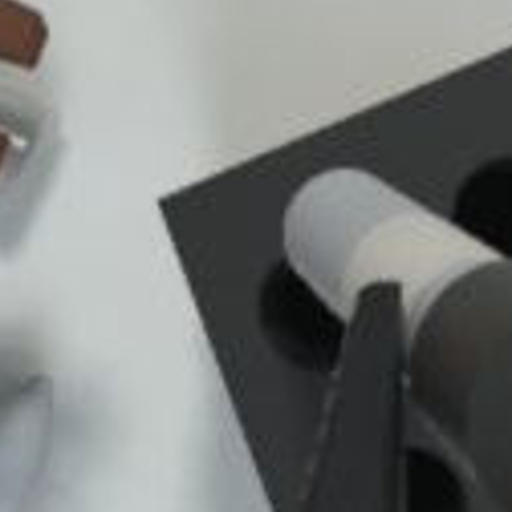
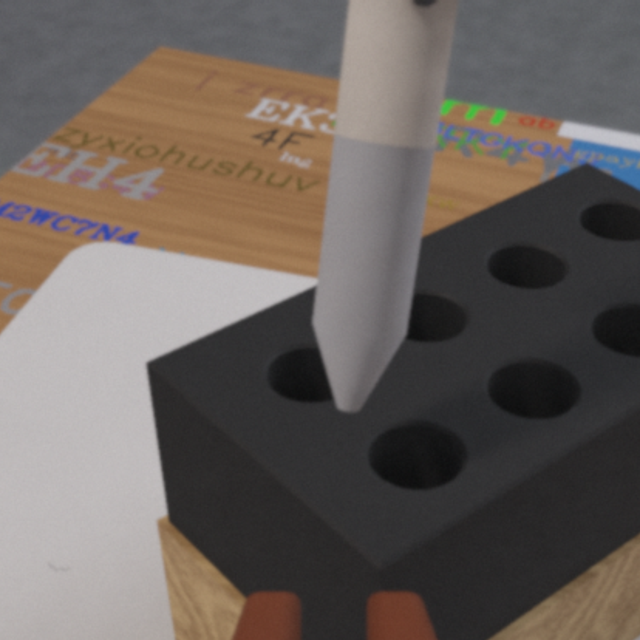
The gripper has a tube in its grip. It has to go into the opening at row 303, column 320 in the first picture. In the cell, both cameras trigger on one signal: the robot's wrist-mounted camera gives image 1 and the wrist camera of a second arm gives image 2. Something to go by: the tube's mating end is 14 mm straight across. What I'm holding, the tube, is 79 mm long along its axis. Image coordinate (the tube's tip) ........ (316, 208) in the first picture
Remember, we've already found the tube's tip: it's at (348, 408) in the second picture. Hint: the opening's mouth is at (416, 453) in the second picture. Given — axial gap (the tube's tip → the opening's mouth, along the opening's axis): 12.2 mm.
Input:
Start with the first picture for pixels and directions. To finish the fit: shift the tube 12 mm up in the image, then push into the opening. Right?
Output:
No. That move goes the wrong way. Tilt the tube's tail end 18° left and 12° up in the image, pivoting on its leading end. Move the tube 12 mm down in the image. Then slide it straight in.

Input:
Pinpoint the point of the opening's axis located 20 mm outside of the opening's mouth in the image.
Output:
(308, 310)

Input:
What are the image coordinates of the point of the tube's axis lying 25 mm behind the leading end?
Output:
(371, 253)

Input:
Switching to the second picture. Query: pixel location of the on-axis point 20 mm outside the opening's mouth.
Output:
(425, 354)

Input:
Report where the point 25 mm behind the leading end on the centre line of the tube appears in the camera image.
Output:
(370, 242)

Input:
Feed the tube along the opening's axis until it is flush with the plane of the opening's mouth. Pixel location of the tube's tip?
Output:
(346, 466)

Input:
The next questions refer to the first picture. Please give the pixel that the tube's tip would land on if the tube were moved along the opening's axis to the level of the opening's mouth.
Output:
(322, 210)
